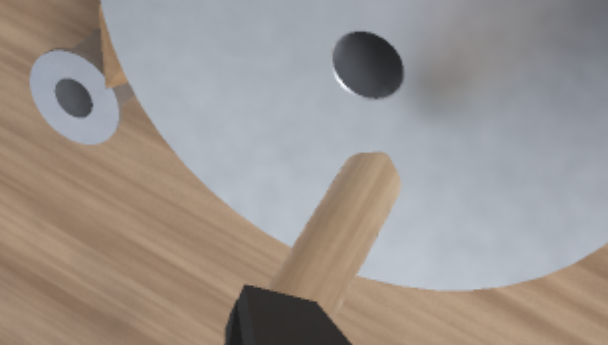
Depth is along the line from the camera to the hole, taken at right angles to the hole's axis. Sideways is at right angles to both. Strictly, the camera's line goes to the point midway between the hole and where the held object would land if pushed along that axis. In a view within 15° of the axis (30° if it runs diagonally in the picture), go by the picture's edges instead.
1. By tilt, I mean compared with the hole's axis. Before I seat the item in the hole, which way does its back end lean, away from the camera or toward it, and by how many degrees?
Toward the camera, by 5 degrees.
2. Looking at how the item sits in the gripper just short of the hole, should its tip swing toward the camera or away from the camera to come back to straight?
Its tip should swing 5° toward the camera.
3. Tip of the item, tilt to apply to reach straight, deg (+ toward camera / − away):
5°
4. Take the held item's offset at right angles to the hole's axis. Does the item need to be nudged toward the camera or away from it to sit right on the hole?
Toward it
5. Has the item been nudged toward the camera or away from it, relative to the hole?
Away from it
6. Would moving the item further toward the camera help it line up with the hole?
Yes
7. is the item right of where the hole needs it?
yes
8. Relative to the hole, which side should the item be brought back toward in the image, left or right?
Left
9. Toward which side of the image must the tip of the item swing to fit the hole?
Right
